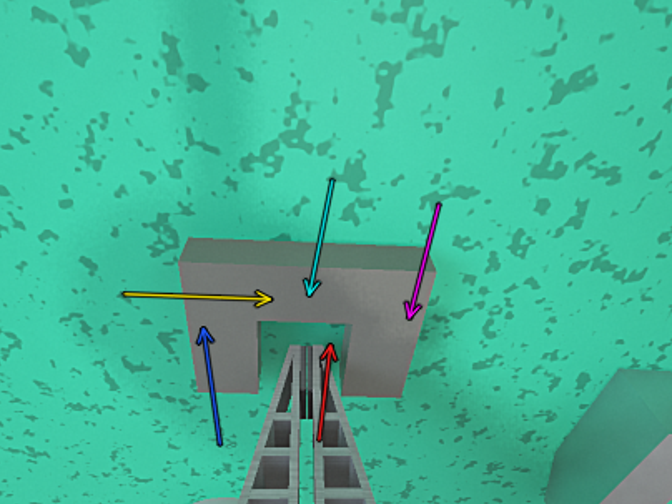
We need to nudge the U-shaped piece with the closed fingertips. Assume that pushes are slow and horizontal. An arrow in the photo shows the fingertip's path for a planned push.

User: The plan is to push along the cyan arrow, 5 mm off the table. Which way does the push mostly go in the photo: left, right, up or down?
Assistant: down

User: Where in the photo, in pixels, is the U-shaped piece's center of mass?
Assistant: [304, 316]

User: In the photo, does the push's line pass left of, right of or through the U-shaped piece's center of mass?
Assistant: Through it

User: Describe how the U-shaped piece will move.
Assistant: It slides along with almost no turn.
